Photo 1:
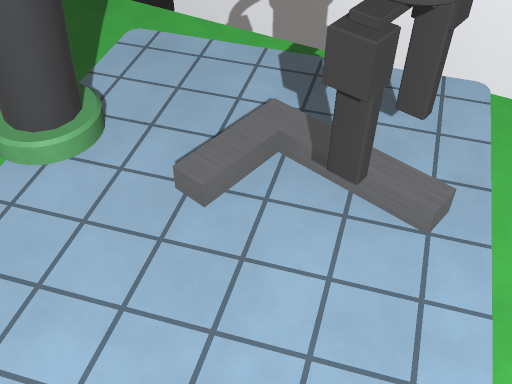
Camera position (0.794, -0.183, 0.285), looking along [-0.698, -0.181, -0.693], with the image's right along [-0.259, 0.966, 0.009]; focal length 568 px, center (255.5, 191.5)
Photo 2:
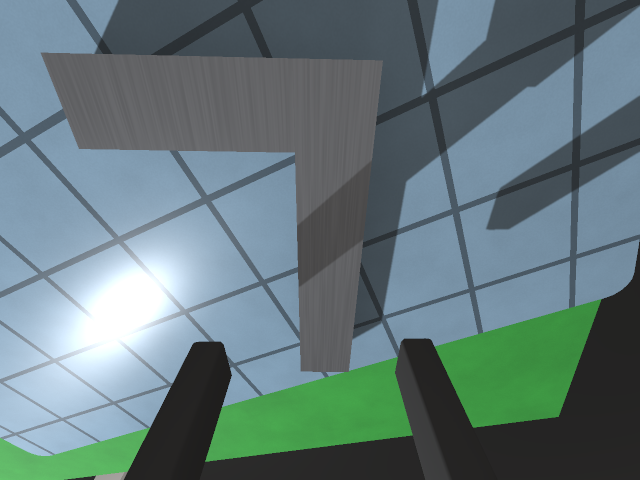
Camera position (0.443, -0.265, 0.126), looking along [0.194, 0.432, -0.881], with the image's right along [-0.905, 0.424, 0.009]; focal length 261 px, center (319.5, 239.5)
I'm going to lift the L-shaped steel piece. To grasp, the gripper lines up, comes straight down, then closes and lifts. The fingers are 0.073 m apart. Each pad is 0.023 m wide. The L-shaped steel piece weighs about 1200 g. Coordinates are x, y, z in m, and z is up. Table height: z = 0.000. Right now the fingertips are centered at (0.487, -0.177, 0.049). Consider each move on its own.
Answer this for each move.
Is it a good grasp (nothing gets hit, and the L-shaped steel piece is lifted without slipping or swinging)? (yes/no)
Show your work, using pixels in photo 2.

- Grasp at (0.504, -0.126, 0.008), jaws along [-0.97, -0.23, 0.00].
Open fingertips: (282, 377) and (369, 331)
Their height above the table: 0.008 m
Way in: clear.
The fingers overlap it by 0.013 m from their tips.
They meet a corner or a slope.
That's too steep for friction to hold.
Answer: no

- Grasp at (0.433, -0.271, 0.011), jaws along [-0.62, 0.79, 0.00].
Open fingertips: (239, 9) and (415, 117)
Their height above the table: 0.011 m
Way in: clear.
The fingers overlap it by 0.011 m from their tips.
They meet a corner or a slope.
That's too steep for friction to hold.
Answer: no
